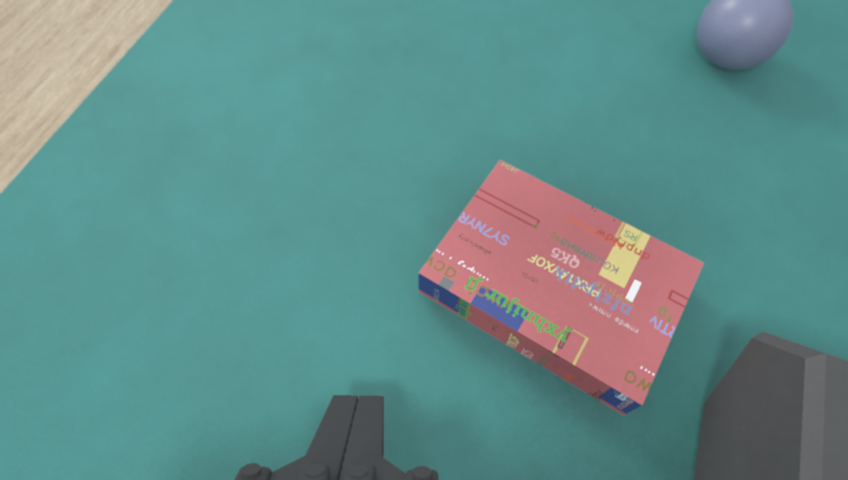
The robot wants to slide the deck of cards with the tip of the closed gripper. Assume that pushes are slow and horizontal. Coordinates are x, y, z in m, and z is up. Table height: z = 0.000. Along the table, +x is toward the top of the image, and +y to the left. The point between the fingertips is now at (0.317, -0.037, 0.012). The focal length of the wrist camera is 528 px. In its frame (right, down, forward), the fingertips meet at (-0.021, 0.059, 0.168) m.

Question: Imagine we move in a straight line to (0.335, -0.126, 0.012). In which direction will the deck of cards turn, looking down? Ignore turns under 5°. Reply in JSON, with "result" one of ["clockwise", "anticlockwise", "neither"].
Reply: {"result": "anticlockwise"}
